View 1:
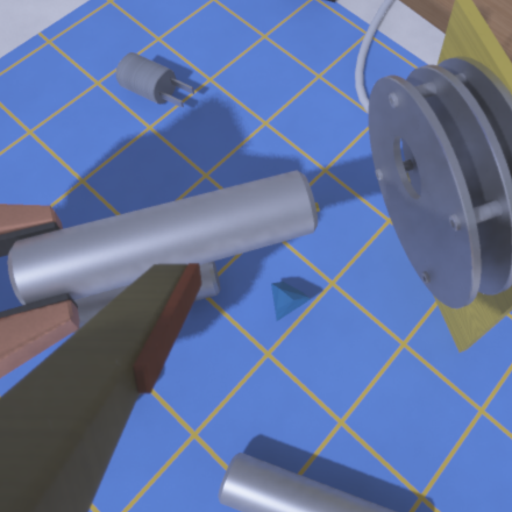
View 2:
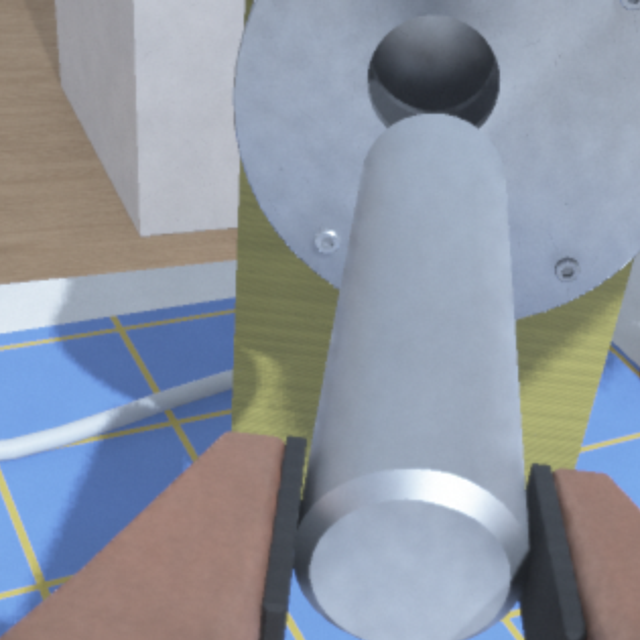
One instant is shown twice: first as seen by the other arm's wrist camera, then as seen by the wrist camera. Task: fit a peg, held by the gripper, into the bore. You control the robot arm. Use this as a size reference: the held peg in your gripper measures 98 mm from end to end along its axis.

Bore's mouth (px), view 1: [406, 167]
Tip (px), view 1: [309, 200]
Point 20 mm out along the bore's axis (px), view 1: [357, 183]
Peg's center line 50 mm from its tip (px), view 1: [170, 237]
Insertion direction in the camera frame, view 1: [0.93, -0.30, 0.21]
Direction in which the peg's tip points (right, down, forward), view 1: [0.94, -0.25, 0.24]
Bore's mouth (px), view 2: [433, 83]
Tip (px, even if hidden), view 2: [433, 180]
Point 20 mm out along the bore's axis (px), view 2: [434, 126]
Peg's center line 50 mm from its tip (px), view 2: [424, 333]
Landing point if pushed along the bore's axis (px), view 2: [432, 89]
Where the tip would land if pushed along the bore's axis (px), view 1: [406, 169]
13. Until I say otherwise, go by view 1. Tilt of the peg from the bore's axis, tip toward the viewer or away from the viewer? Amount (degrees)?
Away, 1 degree
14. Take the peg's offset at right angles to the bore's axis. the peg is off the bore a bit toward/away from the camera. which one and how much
away, 1.1 mm
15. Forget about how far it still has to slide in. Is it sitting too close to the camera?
No
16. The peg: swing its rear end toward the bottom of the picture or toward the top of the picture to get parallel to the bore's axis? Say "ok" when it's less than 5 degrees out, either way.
ok
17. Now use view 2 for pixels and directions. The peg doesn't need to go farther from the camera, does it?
No, it doesn't.
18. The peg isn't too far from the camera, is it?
Yes, it is.
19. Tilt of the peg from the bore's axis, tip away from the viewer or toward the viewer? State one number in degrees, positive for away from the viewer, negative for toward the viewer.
3
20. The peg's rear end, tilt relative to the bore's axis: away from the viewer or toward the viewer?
Toward
